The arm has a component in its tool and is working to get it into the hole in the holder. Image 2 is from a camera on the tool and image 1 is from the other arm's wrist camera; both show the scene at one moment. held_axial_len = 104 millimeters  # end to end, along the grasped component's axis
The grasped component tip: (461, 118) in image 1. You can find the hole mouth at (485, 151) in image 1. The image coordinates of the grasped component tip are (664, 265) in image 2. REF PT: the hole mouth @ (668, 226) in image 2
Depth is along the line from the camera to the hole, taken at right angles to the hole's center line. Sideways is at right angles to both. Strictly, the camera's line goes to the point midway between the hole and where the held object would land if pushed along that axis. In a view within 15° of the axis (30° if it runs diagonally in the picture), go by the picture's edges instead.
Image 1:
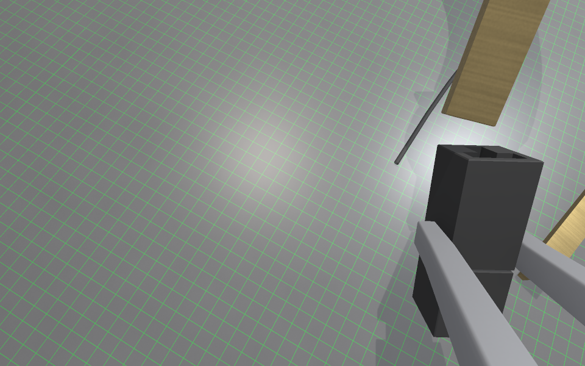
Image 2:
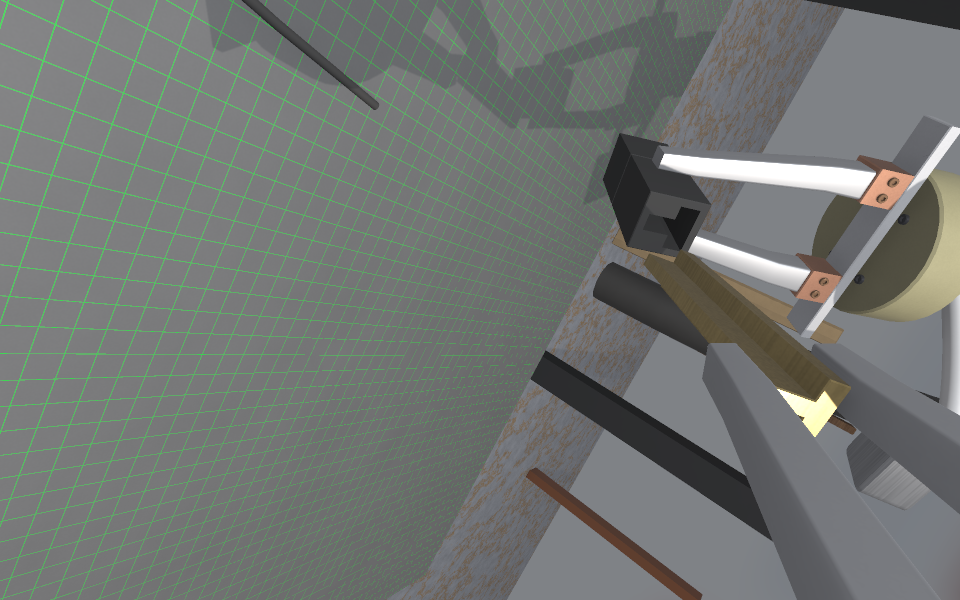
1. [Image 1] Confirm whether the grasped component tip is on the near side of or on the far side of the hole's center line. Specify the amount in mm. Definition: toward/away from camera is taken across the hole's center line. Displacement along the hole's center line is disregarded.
6.0 mm to the near side
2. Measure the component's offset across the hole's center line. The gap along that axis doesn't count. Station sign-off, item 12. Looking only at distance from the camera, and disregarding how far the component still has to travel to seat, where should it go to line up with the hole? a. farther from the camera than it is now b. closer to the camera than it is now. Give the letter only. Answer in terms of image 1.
a
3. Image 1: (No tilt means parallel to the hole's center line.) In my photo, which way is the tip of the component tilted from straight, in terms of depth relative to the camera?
Toward the camera
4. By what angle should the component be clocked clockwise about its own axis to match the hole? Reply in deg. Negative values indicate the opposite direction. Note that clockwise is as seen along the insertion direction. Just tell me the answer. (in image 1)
-8.0
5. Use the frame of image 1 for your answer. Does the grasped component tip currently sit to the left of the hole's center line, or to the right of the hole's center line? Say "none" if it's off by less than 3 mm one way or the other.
left
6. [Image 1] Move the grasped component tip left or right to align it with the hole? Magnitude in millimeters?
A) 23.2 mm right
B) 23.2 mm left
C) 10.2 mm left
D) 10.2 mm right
D
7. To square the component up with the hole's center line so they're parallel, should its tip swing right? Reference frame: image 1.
yes
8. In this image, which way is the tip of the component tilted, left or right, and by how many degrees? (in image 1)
Left, 10.7 degrees
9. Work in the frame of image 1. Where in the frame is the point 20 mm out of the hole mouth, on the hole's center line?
(496, 98)
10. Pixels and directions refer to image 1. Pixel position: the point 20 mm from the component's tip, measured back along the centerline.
(483, 63)
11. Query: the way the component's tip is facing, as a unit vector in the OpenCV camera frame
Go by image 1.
[-0.24, 0.92, 0.30]
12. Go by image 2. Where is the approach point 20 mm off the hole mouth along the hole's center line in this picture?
(680, 249)
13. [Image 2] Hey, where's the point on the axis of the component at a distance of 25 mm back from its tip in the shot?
(685, 286)
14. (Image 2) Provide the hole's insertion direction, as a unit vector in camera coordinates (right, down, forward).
[0.05, -0.57, 0.82]
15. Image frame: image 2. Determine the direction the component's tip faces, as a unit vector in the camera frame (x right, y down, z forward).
[0.02, -0.38, 0.93]
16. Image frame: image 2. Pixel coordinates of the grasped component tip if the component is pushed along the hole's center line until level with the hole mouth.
(658, 250)
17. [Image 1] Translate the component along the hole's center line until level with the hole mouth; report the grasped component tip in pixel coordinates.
(455, 151)
